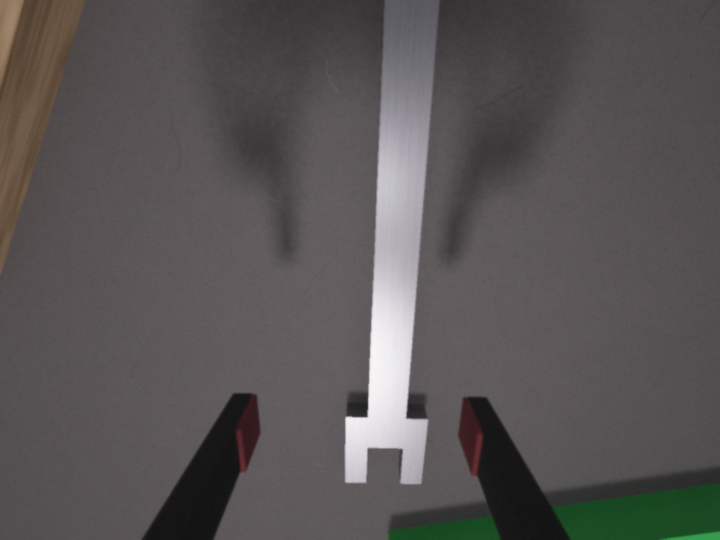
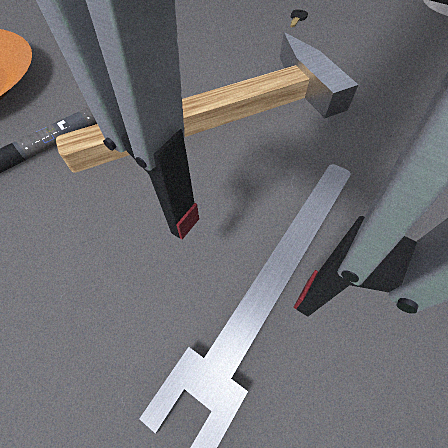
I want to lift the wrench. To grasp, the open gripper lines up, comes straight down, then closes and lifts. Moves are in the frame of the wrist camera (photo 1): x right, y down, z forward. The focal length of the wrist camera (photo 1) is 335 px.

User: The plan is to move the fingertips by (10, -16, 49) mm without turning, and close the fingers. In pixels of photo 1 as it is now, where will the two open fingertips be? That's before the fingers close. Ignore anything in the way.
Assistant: (313, 331) and (448, 332)

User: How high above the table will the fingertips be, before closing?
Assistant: 5 mm

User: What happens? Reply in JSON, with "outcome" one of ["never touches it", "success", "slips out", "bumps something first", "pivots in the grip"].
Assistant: {"outcome": "success"}
